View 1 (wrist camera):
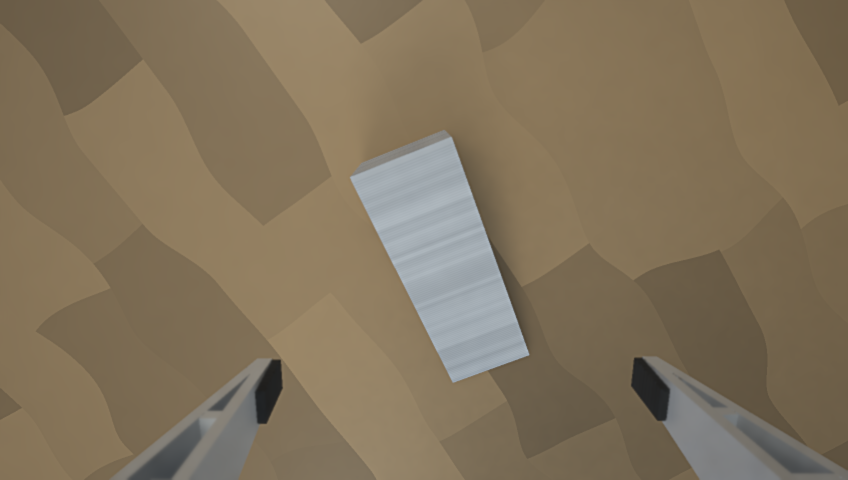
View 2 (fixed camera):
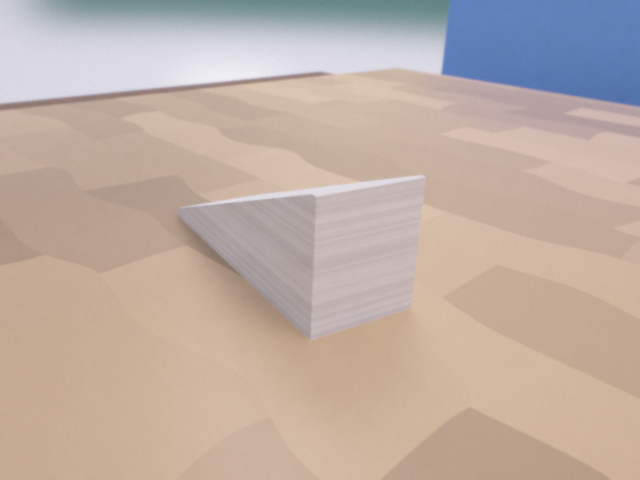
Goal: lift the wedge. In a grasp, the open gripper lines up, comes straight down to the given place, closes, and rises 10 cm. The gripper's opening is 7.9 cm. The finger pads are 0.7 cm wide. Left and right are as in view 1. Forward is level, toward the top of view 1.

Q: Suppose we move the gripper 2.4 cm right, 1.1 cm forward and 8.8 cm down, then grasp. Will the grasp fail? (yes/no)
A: yes

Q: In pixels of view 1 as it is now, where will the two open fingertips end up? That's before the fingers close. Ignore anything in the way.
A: (399, 232) and (608, 232)

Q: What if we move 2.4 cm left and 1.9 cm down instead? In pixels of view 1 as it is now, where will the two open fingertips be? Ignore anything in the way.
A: (206, 339) and (513, 337)

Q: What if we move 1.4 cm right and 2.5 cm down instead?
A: (355, 327) and (645, 326)

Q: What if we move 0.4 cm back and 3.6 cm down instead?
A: (312, 324) and (582, 323)

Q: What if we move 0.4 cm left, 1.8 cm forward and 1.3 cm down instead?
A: (275, 280) and (603, 279)

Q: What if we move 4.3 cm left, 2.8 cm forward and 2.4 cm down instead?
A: (126, 229) and (438, 228)
